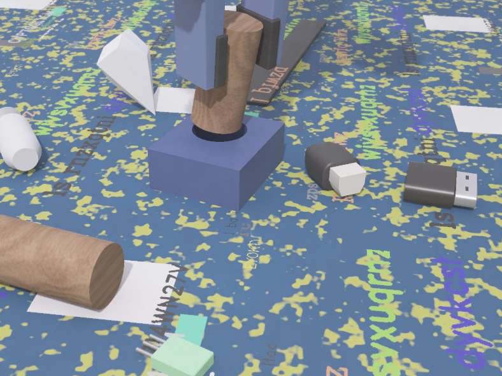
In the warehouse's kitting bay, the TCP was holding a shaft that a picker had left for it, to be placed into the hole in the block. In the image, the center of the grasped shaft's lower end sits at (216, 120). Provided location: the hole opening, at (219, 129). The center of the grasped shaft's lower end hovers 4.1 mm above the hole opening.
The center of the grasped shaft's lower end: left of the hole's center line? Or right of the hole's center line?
Left
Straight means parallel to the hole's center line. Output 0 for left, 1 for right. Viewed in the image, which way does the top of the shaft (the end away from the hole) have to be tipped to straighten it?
0
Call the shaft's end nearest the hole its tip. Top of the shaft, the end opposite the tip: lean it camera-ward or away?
Away
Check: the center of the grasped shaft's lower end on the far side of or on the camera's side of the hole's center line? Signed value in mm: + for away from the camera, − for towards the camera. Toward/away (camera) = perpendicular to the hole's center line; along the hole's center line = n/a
0
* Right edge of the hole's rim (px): (247, 129)
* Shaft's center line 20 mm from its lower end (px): (224, 79)
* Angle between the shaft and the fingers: 7.2 deg
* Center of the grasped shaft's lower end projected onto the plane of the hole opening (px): (216, 128)
